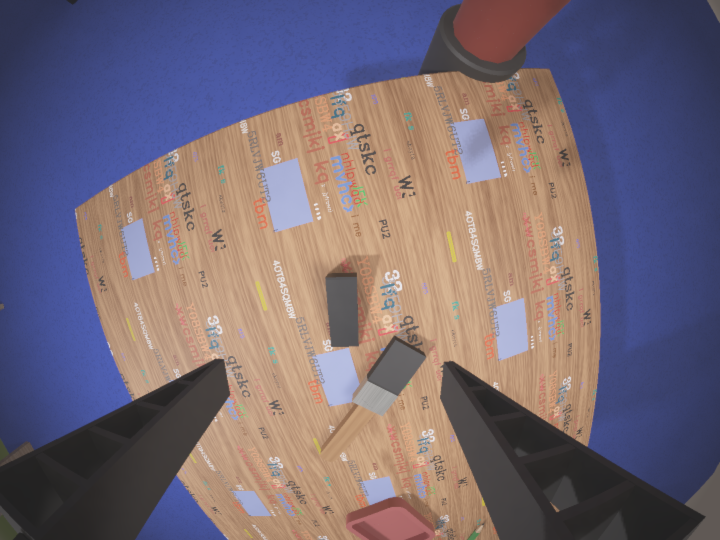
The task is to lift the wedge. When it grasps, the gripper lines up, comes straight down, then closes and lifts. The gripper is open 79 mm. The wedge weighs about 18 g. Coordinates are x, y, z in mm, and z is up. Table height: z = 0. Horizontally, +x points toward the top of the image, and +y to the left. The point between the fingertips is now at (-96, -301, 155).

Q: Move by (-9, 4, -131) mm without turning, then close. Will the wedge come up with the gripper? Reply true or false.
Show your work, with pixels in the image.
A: Open fingertips: (291, 310) and (392, 310)
Their height above the table: 23 mm
Way in: clear.
Between the pads: nothing. They close 6 mm short of it.
Answer: false
